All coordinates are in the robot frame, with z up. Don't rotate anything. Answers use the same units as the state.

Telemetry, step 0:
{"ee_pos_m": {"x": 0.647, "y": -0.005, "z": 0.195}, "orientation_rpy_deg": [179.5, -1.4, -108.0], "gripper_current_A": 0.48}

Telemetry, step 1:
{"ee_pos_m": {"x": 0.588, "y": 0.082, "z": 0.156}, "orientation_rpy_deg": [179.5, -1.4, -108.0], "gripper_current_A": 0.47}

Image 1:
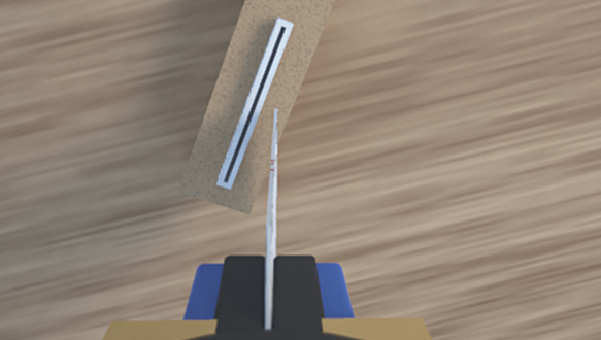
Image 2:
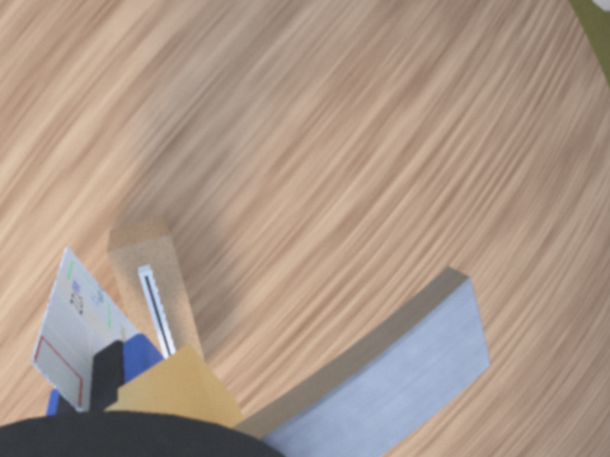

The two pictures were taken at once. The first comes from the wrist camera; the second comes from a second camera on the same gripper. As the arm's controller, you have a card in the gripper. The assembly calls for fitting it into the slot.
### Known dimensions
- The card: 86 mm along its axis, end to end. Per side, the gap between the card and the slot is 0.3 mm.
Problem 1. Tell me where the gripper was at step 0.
{"x": 0.647, "y": -0.005, "z": 0.195}
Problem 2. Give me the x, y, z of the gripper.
{"x": 0.588, "y": 0.082, "z": 0.156}
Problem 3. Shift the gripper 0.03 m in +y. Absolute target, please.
{"x": 0.588, "y": 0.112, "z": 0.156}
